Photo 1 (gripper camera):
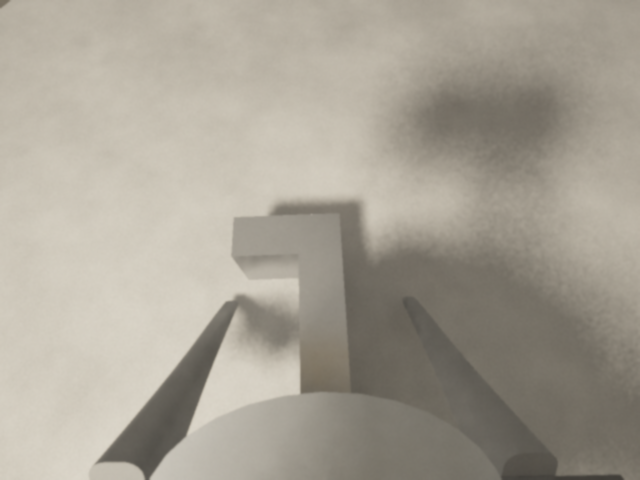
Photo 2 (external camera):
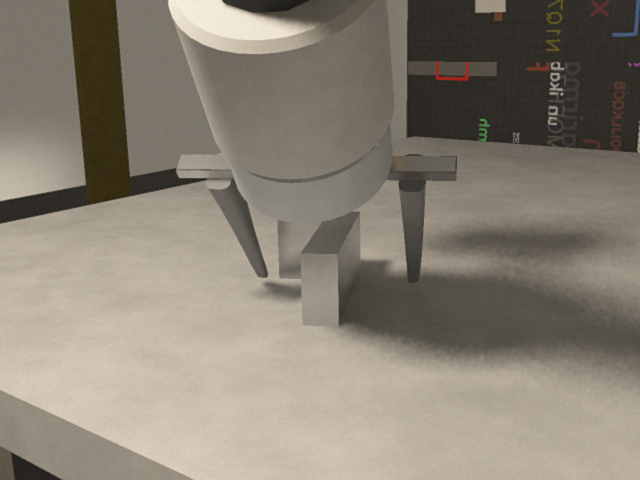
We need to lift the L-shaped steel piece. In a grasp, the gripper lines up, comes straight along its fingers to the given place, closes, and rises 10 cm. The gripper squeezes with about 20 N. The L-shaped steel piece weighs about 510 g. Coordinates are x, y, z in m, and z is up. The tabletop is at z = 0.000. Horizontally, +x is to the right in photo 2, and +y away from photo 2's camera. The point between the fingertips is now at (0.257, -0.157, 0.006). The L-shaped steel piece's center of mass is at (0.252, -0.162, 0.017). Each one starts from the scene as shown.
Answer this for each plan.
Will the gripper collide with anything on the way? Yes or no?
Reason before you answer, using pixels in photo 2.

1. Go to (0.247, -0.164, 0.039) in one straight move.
Path of the gripper's tip: (336, 277) to (317, 218)
Height above the table: 0.006 m to 0.039 m
Nothing is in the way.
Answer: No

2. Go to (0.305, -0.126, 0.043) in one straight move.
Path of the gripper's tip: (336, 277) to (421, 193)
Height above the table: 0.006 m to 0.043 m
After 0.021 m, a finger hits the L-shaped steel piece at (290, 246).
Answer: Yes
